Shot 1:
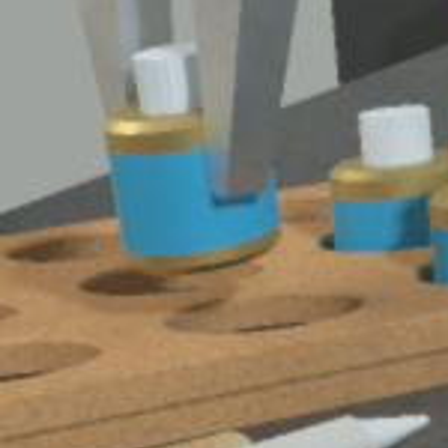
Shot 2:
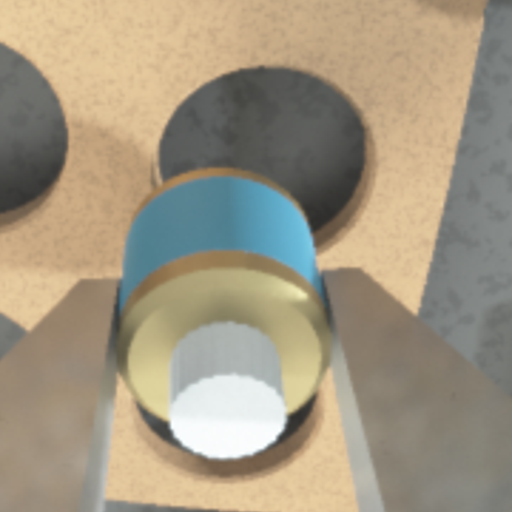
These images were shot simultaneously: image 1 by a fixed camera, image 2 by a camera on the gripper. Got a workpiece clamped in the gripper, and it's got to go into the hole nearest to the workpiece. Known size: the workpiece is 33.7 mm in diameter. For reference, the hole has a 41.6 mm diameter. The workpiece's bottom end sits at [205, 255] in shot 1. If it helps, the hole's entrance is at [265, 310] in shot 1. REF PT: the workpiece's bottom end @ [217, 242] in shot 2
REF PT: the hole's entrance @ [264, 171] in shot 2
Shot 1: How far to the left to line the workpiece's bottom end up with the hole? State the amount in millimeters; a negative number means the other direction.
-11.6

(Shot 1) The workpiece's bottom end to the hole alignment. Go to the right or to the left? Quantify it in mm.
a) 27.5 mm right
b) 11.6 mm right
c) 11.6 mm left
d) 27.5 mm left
b

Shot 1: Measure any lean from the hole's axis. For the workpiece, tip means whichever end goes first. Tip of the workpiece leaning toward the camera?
No

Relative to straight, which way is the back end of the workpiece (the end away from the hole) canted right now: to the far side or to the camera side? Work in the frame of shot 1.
Camera side

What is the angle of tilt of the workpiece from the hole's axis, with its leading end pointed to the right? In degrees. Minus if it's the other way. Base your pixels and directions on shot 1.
4

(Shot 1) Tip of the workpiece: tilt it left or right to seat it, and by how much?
Left by 4°

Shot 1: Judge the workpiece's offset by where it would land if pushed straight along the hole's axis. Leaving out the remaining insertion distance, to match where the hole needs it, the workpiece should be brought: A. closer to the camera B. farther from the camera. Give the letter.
A
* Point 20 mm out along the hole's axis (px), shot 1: [257, 220]
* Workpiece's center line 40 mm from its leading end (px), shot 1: [176, 78]
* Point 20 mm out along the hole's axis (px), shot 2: [270, 219]
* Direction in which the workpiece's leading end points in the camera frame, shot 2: [-0.02, -0.41, 0.91]
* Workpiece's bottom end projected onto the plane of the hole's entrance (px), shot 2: [217, 211]
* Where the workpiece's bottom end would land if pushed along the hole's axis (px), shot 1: [211, 312]

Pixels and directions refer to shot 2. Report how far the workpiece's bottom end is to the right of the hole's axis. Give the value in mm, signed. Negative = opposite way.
-9.5
